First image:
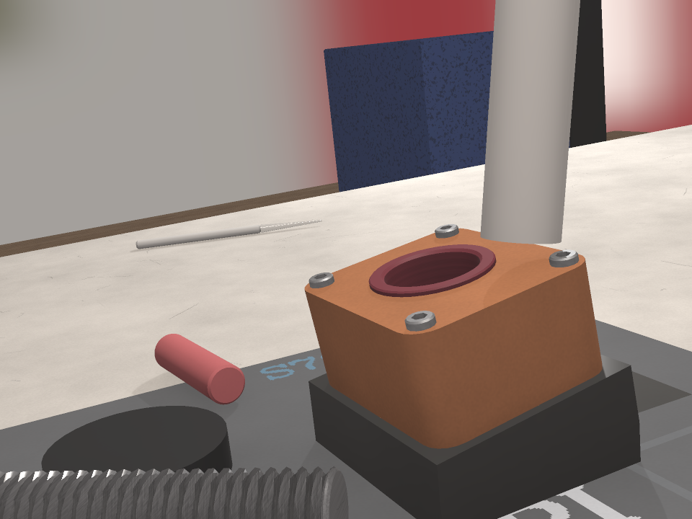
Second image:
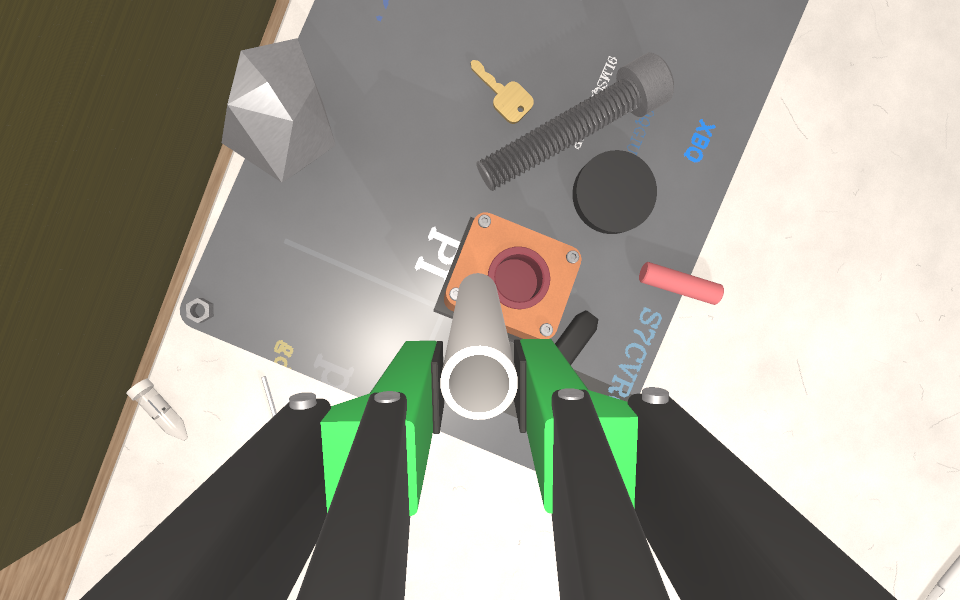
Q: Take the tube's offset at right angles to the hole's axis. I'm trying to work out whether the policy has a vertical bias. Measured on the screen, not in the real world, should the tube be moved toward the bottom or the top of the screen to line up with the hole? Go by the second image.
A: Top
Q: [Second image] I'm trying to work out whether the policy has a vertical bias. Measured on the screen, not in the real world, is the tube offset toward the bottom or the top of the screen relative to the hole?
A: Bottom
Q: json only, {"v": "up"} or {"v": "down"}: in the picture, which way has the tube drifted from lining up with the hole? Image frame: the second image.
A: {"v": "down"}
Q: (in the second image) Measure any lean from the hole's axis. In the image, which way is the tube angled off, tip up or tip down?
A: Tip up
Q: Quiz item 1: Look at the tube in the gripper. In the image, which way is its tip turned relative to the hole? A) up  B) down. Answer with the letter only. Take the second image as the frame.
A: A
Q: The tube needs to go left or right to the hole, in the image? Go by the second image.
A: Right
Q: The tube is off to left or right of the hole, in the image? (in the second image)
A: Left
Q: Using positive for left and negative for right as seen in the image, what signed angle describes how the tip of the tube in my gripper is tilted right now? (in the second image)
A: -6°
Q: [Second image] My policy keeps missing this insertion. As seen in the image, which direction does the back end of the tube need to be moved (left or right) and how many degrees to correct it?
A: Right, 6 degrees
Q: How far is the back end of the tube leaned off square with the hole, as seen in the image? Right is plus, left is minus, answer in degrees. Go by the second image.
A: -6°
